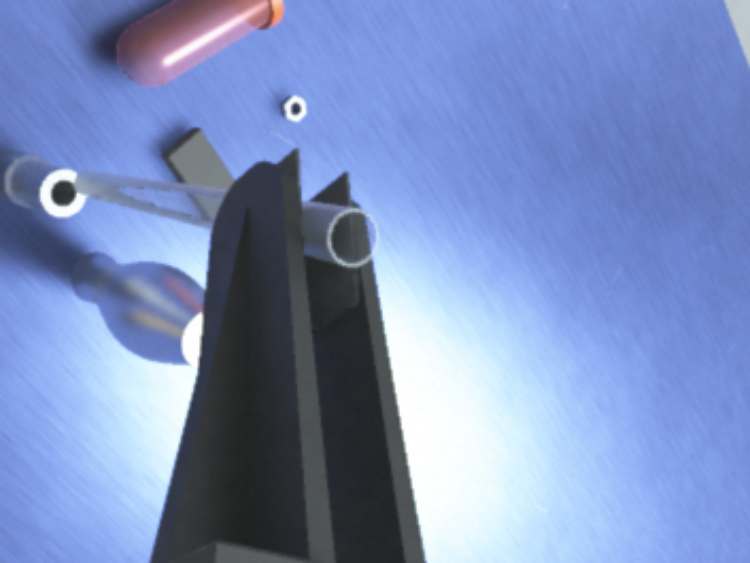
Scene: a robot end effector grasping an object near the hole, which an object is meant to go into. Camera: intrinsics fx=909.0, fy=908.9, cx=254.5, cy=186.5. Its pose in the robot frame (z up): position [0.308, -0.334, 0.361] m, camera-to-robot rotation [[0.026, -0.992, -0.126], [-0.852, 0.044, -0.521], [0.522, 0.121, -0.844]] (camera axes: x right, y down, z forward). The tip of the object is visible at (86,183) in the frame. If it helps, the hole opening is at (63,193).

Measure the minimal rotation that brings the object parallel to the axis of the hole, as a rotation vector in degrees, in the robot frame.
[9, -5, 0]
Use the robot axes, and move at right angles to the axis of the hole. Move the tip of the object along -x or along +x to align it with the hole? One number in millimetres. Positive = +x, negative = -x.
-4.8
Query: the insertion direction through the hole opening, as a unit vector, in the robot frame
[0.00, 0.00, -1.00]
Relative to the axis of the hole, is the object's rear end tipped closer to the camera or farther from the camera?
closer
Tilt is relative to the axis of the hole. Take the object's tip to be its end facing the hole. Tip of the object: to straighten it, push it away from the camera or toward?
Toward
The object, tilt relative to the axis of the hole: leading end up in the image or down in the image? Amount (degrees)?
down, 1 degree
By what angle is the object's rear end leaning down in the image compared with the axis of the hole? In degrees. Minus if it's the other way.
-1
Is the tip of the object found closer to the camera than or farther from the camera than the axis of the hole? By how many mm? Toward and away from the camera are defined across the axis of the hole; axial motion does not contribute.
farther, 0.5 mm
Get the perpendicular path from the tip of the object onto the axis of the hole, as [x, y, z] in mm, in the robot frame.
[-4.8, 2.4, 0.0]
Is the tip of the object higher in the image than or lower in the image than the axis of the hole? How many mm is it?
higher, 5.3 mm
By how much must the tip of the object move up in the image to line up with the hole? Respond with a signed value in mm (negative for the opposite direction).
-5.3
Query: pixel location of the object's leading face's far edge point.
(98,187)
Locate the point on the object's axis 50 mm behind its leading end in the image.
(129,191)
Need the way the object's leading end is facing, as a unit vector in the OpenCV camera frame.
[-0.39, -0.05, 0.92]
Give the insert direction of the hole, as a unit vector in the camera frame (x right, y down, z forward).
[-0.52, -0.12, 0.84]
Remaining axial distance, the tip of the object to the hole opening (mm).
13.7 mm
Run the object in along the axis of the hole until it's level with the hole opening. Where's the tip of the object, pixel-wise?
(70,178)
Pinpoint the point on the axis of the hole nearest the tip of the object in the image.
(79,199)
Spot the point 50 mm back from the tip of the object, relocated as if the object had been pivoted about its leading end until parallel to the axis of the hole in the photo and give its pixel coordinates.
(156,205)
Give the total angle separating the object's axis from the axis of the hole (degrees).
10 degrees
